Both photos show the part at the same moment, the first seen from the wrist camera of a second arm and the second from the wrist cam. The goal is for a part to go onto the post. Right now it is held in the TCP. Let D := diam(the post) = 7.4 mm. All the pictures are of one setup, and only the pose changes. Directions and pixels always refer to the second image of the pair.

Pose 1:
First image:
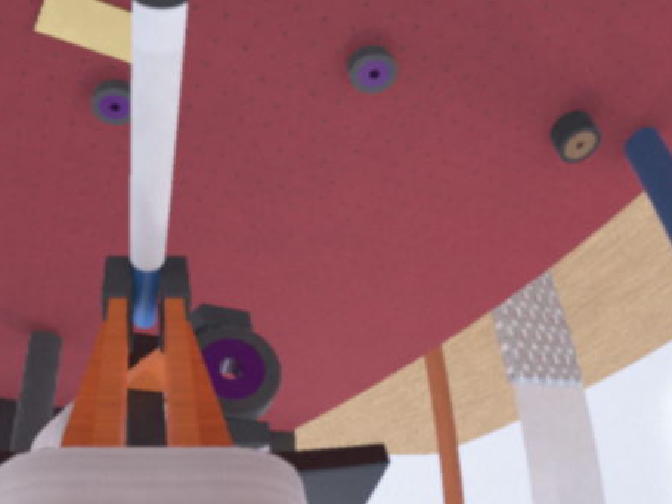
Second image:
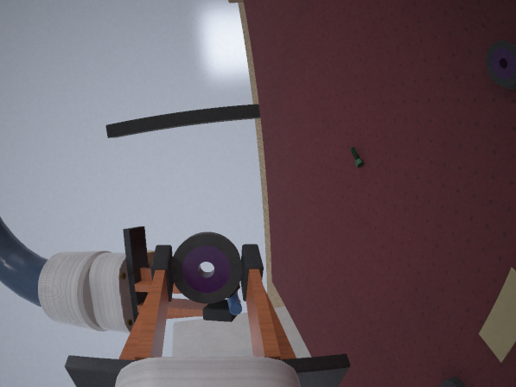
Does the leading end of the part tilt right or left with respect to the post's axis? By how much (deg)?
Right, 4°
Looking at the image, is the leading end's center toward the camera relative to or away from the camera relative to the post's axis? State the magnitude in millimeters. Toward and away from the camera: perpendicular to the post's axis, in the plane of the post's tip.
Toward, 31 mm
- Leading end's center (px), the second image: [207, 264]

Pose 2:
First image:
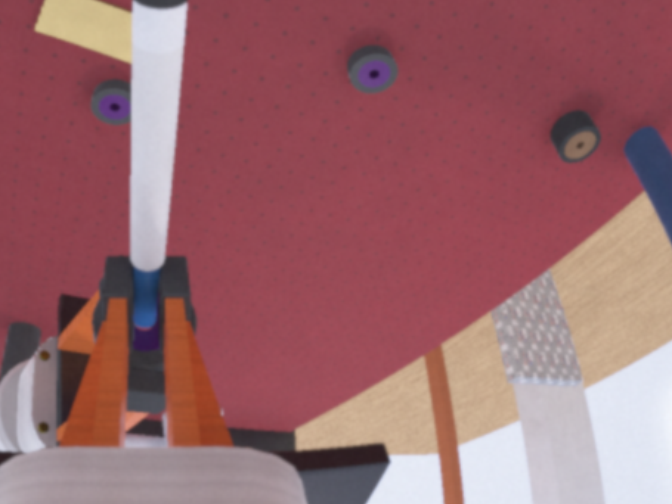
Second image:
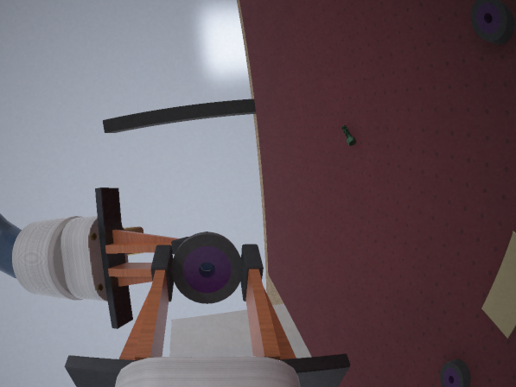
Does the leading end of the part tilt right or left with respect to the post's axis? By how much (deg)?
0°
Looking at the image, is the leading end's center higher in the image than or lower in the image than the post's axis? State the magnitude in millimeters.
0 mm
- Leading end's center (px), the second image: [207, 264]

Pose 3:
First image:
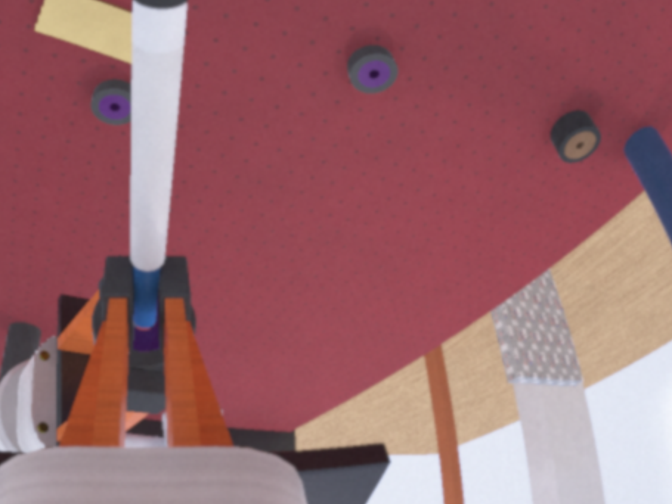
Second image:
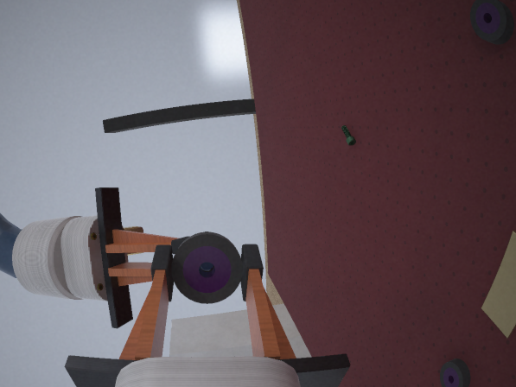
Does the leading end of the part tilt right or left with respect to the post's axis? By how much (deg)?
0°
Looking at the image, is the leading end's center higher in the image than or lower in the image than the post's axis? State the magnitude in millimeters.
0 mm
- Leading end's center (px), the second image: [207, 264]

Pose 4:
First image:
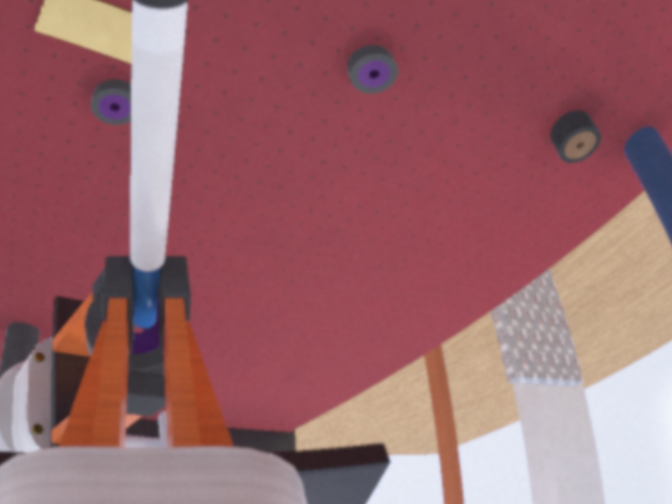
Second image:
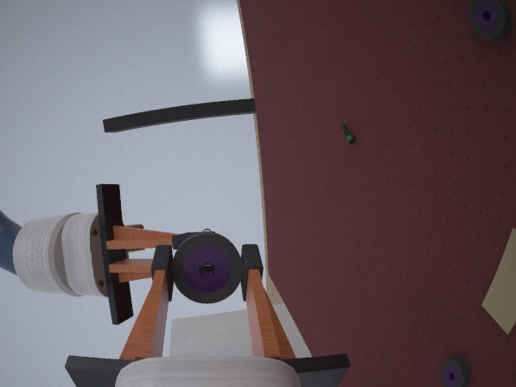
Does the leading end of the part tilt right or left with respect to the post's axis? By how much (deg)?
0°
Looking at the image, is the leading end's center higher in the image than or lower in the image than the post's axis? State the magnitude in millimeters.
Lower, 3 mm
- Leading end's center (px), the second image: [207, 264]

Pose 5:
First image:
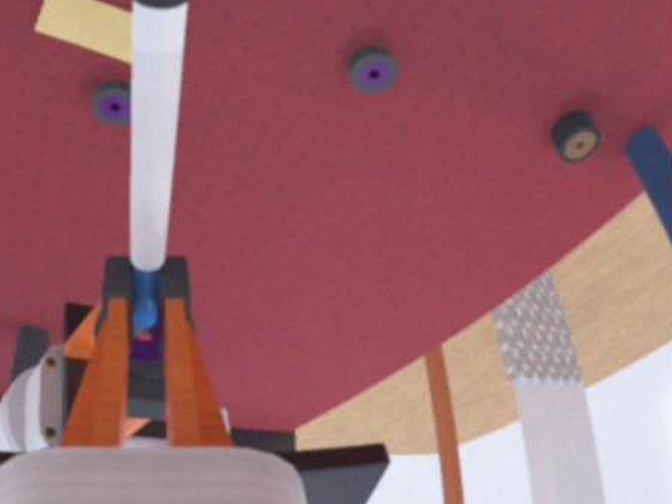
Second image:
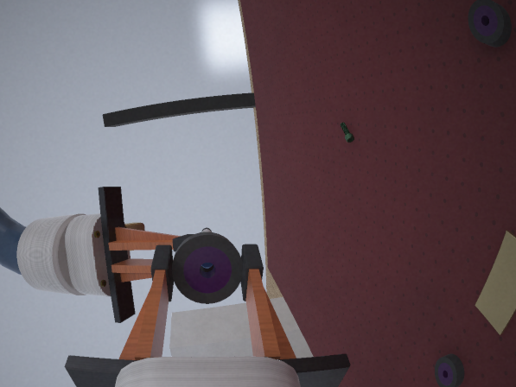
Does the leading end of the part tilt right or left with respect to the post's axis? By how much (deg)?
Left, 3°
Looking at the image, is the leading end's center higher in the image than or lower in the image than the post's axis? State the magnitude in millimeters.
0 mm
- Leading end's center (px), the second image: [206, 264]

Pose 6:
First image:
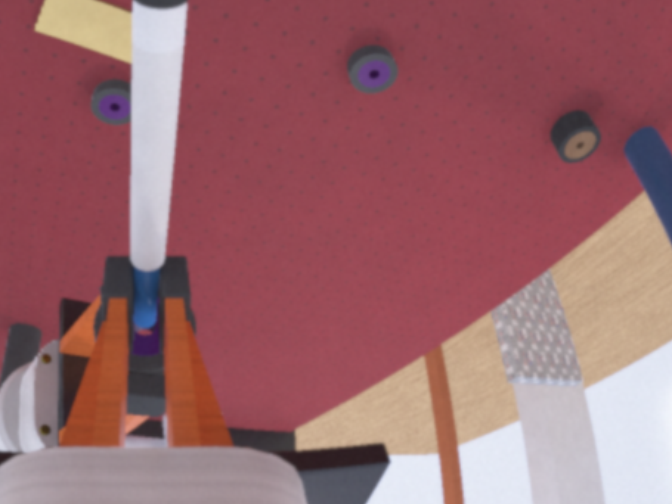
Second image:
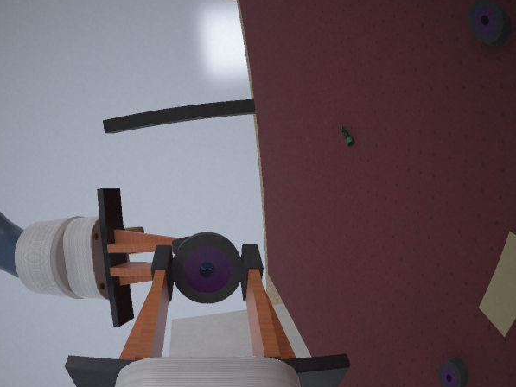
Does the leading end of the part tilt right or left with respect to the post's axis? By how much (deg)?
0°
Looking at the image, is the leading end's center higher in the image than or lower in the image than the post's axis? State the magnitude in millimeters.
0 mm
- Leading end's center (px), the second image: [207, 264]
